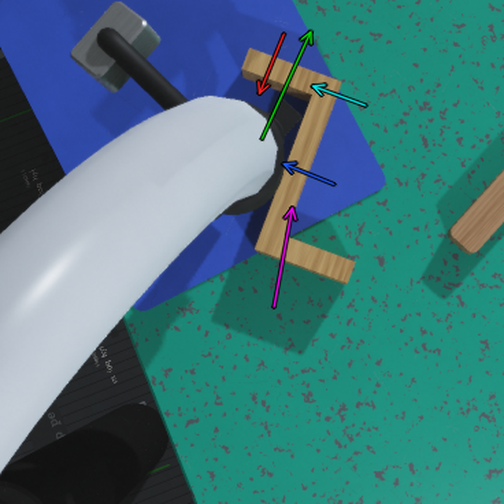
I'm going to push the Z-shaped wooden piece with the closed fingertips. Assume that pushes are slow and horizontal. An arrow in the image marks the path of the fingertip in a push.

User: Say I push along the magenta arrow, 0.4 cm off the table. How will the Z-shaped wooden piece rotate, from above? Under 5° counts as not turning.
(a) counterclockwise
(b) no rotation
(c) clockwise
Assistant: b
